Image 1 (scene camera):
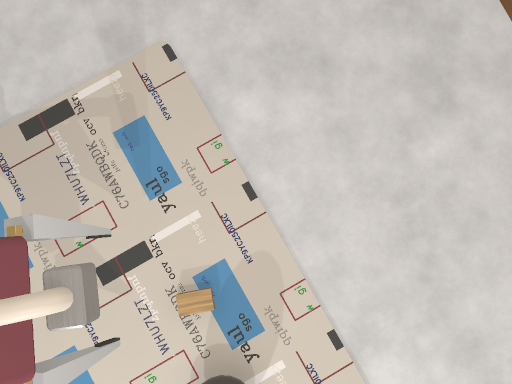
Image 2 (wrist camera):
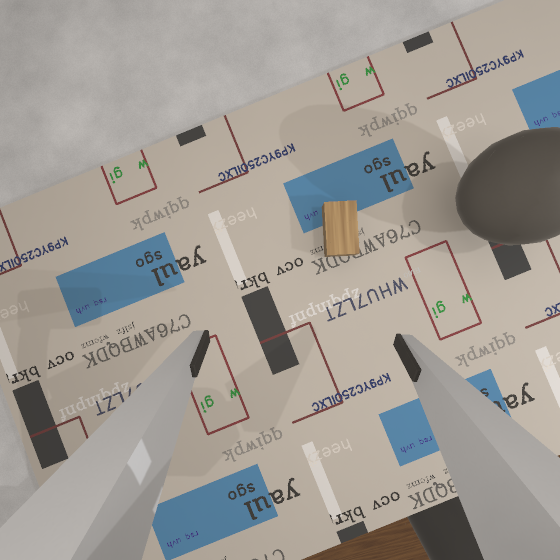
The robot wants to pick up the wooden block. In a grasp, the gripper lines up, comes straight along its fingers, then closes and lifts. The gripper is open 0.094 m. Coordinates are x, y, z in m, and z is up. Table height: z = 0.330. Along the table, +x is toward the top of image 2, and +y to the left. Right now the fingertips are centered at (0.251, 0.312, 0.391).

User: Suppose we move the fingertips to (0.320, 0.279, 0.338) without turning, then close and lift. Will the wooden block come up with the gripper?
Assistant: Yes.

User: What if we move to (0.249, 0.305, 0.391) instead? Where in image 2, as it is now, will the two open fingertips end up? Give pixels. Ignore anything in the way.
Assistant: (223, 339) and (408, 343)

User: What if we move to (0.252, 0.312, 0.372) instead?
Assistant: (218, 326) and (380, 329)

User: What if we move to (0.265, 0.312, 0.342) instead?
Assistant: (229, 301) and (364, 303)

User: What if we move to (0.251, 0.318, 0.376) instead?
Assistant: (205, 330) and (370, 333)

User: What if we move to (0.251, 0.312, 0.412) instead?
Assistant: (195, 345) and (416, 349)

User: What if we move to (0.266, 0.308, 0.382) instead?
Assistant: (220, 305) and (393, 308)

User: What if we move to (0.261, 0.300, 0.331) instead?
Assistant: (247, 306) and (374, 308)

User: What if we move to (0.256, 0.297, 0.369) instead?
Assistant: (245, 319) and (403, 321)
